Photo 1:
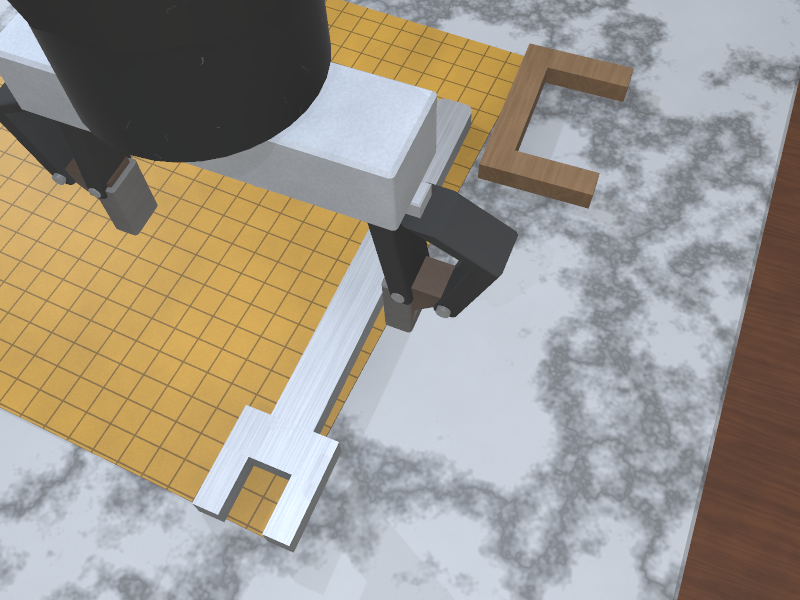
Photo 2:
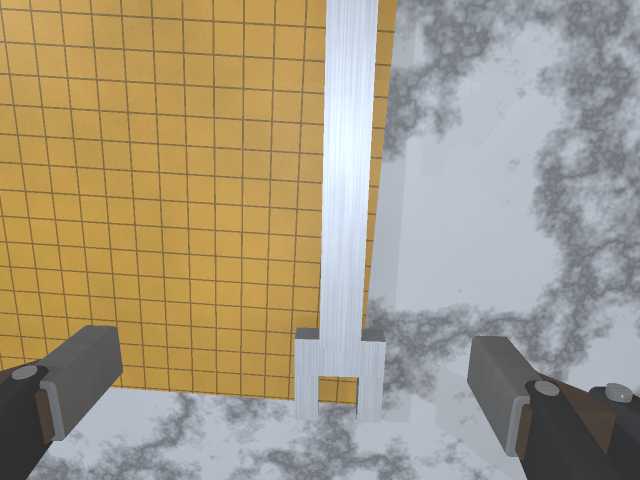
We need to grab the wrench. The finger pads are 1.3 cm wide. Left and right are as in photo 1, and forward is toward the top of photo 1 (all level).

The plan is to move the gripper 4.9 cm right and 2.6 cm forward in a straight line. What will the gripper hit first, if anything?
Nothing
